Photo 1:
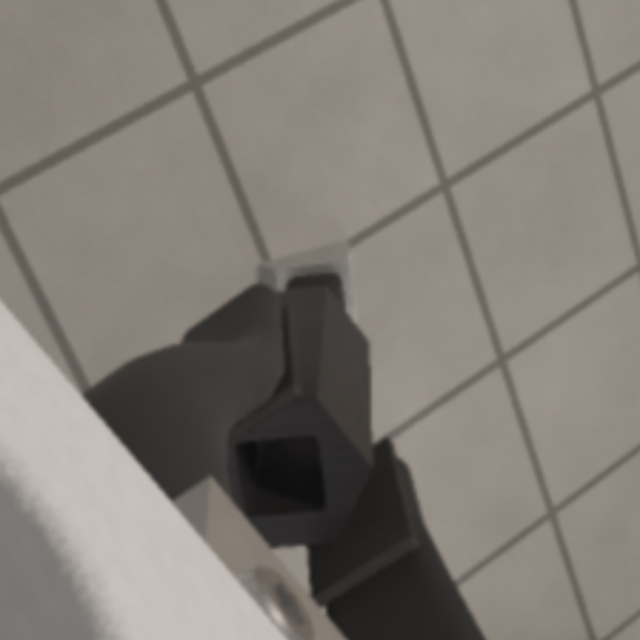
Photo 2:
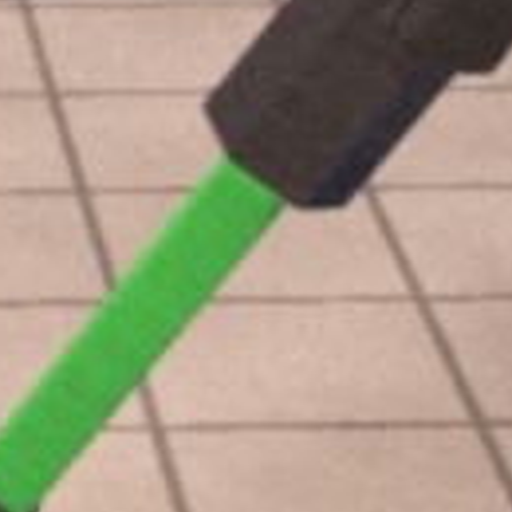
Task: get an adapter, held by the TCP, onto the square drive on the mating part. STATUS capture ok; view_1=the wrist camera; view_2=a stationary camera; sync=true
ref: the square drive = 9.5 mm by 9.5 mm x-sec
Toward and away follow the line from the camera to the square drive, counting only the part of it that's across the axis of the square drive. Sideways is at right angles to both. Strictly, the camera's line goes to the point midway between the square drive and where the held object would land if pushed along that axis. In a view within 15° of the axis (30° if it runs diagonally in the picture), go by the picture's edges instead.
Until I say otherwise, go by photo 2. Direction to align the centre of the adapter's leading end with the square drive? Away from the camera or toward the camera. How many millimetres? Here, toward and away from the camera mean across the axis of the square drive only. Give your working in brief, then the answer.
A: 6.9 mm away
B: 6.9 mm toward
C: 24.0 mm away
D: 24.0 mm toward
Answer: Photo 2: leading end at [271, 159], square drive at [259, 173]
Photo 1: leading end at [298, 349], square drive at [299, 463]
Let g be the gap along the axis, d the offset away from photo 2's camera, and s the offset to the right in photo 2
s ≈ 0.0 mm
In photo 2 it looks 2.3 mm out along the axis: 0.94 g + 0.35 d = 2.3
In photo 1 it looks -17.2 mm out along the axis: 0.41 g + 0.91 d + 0.08 s = -17.2
Solving: g = 11.4 mm, d = -24.0 mm
So: C

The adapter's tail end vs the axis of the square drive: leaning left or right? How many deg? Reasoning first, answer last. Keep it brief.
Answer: Leading end at [271, 159]
20 mm back along its center line: [370, 37]
If it were straight, that would be at [370, 37]
The difference has a component of 0.0 px right
At about 8.33 px/mm, that's 0.0 / 8.33 = 0.0 mm
Its tail end leans asin(0.0 / 20) = 0° that way
So: 0°
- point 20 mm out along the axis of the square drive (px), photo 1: [293, 517]
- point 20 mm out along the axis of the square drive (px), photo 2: [354, 58]
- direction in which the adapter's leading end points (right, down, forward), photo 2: [-0.53, 0.71, 0.46]
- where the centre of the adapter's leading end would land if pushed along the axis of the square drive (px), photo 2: [216, 226]
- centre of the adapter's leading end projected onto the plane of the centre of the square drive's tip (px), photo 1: [301, 325]
